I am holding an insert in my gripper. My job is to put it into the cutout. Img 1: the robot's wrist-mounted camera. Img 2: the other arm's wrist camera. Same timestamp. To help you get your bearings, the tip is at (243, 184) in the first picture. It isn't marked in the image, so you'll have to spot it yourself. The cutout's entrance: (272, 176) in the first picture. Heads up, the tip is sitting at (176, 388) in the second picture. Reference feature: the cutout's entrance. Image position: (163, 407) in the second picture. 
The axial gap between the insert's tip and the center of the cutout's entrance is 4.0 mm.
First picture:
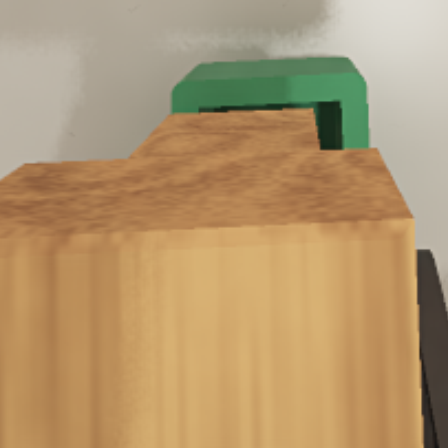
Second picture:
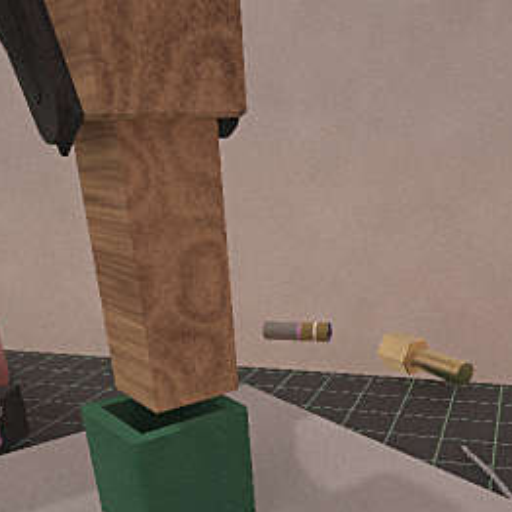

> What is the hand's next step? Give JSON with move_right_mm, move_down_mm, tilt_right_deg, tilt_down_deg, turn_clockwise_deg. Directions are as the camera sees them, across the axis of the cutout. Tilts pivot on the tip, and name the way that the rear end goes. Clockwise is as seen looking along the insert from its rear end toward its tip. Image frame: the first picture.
{"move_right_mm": 4.8, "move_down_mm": -0.4, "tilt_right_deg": 0, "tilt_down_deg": 1, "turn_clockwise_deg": -1}
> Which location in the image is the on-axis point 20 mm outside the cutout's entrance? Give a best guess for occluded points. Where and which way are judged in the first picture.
(269, 206)
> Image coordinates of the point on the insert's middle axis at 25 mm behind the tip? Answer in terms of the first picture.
(233, 224)
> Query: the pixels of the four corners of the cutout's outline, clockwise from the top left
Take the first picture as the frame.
(198, 107), (341, 100), (347, 245), (202, 254)
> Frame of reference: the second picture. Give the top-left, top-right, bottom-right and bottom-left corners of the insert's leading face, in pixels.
(116, 387), (193, 367), (238, 389), (156, 413)
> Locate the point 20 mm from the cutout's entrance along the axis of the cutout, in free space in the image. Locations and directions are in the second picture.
(152, 333)
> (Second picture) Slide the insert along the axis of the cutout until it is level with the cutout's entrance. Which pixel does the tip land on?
(178, 402)
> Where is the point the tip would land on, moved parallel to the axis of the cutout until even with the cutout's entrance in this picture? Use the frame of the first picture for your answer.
(244, 179)
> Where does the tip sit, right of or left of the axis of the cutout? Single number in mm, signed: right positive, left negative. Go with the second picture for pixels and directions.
4.3
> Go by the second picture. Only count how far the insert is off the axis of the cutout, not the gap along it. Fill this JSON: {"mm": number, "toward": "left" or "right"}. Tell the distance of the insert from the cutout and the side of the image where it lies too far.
{"mm": 4.3, "toward": "right"}
